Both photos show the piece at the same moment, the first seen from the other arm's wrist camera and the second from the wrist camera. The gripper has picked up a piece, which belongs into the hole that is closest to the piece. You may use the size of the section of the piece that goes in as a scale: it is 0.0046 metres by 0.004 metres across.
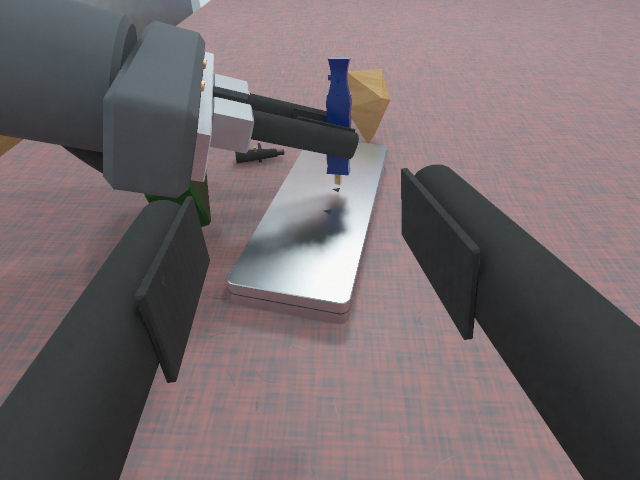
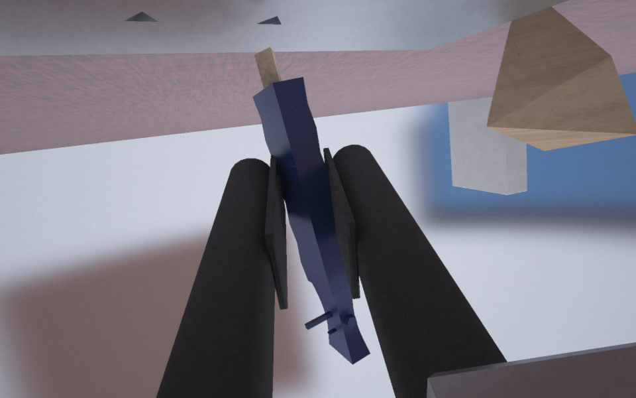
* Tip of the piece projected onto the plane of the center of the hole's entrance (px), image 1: (338, 191)
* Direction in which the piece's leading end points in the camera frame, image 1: [0.02, 0.85, 0.52]
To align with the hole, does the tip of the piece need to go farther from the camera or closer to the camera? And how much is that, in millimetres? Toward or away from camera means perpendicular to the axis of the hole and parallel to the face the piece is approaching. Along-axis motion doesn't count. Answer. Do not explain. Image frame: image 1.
1.8 mm farther
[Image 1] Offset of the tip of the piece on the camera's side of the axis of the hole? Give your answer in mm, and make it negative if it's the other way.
1.8
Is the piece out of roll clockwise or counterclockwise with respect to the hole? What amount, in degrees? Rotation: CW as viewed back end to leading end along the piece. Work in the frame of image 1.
Hard to tell from this view: probably between 10.0° clockwise and 18.0° counterclockwise. A closer look or another angle would help.
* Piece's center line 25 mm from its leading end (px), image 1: (338, 144)
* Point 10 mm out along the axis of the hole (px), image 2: (278, 72)
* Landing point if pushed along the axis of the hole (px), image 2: (262, 23)
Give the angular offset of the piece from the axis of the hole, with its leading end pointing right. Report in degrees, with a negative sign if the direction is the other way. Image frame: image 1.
1.5
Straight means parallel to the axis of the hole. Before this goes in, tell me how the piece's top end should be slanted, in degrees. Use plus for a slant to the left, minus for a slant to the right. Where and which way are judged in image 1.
-1.5°
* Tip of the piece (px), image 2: (266, 50)
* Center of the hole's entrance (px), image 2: (271, 21)
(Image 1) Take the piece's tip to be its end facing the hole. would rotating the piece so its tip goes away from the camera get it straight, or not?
yes
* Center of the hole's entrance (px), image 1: (336, 189)
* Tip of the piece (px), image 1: (338, 183)
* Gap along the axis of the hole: 5.3 mm
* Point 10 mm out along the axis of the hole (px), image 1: (337, 175)
